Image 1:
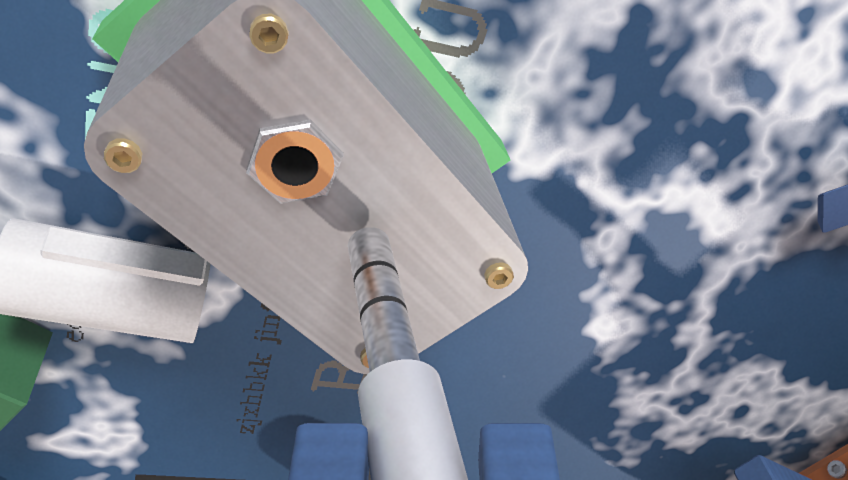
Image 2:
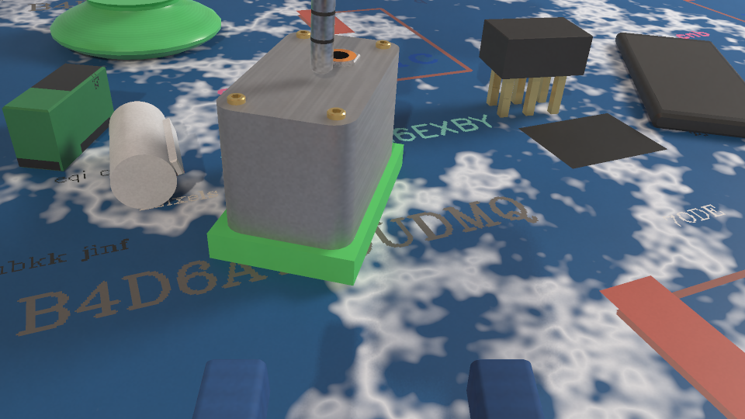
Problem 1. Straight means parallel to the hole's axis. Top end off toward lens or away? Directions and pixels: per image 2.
toward
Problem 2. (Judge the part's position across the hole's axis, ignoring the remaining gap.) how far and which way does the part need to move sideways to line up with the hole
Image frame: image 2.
4.9 mm right
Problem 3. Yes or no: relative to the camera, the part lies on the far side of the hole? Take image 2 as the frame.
No
